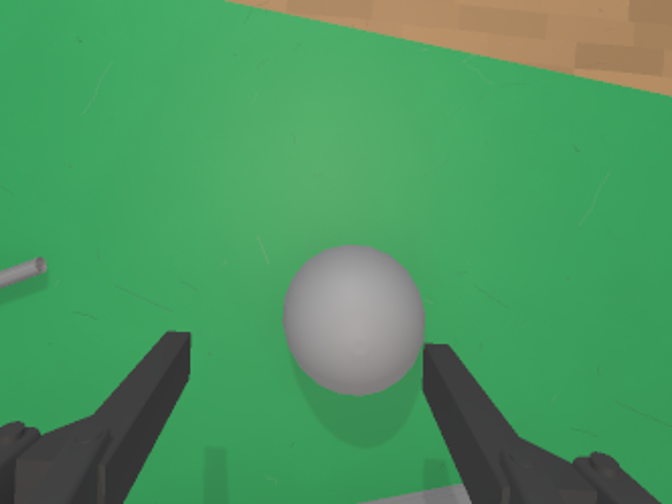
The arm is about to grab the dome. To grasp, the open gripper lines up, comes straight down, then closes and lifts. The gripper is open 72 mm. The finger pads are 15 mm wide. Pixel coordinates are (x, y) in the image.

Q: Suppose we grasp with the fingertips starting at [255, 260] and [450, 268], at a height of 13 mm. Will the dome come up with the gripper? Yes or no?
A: No
